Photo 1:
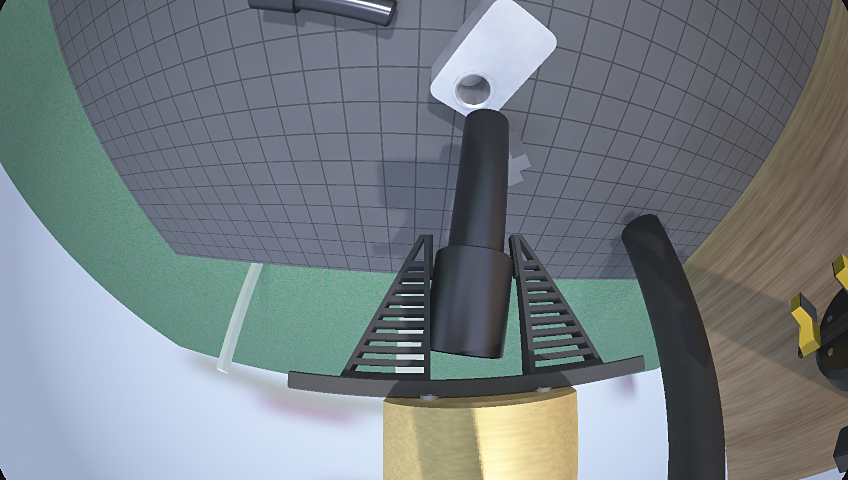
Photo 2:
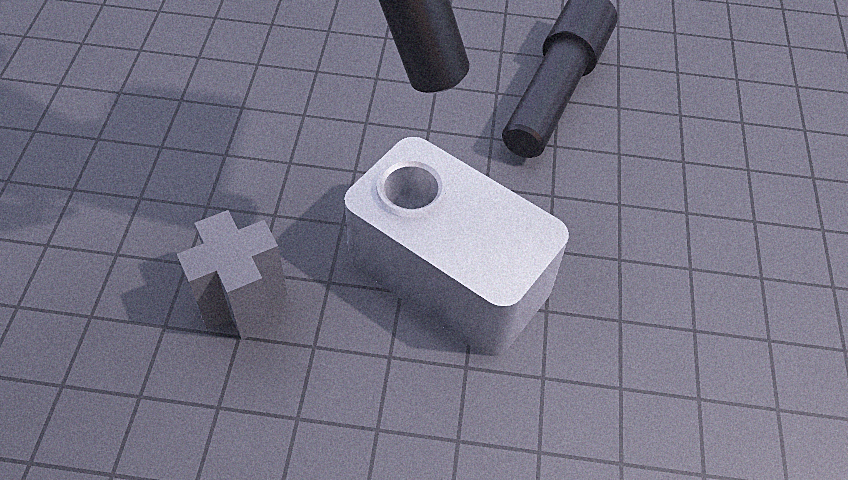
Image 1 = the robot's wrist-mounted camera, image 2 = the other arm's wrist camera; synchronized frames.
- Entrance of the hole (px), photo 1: [474, 91]
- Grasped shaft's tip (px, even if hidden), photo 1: [486, 121]
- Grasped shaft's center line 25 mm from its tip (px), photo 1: [484, 162]
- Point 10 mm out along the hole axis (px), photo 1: [475, 96]
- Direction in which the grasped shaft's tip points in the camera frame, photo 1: [0.16, -0.93, 0.32]
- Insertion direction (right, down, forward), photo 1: [0.04, -0.77, 0.63]
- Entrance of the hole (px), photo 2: [411, 184]
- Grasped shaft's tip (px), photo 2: [441, 76]
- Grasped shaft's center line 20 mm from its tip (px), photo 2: [424, 29]
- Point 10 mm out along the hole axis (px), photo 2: [411, 169]
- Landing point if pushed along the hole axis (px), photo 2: [433, 185]
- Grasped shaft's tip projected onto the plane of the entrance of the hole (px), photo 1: [474, 79]

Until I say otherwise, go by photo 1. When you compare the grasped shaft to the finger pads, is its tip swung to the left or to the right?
Right

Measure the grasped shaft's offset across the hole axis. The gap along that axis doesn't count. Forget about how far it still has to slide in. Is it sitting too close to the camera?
Yes

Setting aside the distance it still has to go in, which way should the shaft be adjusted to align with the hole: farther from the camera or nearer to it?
Farther

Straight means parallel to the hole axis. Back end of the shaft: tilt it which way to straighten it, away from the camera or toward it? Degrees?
Toward the camera, 16.6°

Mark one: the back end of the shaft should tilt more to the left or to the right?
right

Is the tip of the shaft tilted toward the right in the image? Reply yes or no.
yes

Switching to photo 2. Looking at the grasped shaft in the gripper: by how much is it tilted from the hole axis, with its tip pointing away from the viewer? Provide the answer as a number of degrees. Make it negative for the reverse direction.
-8.9

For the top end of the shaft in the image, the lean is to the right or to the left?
left
